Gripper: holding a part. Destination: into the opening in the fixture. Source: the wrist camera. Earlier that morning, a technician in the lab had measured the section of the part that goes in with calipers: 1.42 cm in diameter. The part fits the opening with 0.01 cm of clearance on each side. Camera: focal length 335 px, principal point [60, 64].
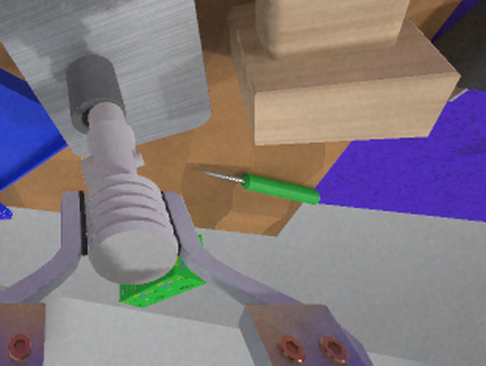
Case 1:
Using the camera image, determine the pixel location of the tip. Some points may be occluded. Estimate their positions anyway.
[105, 115]
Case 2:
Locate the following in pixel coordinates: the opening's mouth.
[98, 118]
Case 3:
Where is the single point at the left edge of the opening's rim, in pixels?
[82, 121]
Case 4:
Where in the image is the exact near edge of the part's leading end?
[102, 102]
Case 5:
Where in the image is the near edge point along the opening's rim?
[96, 107]
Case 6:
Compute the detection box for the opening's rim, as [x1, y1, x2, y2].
[81, 106, 116, 129]
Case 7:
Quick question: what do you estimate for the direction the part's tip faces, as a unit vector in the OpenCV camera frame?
[0.00, -0.44, 0.90]
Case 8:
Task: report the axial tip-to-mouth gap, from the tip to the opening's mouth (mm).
2 mm
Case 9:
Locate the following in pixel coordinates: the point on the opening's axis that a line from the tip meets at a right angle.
[99, 121]
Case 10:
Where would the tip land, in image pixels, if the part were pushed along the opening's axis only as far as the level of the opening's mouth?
[104, 112]
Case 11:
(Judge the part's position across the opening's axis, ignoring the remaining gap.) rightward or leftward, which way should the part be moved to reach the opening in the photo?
leftward
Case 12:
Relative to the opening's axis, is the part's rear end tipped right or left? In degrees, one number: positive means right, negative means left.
-1
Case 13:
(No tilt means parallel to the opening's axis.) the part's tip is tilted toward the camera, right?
no
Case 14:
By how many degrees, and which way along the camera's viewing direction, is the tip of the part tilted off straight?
14° away from the camera
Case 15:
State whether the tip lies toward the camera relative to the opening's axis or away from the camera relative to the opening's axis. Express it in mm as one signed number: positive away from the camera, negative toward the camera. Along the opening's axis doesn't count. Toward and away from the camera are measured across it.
-3
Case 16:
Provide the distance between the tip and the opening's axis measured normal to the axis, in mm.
4 mm
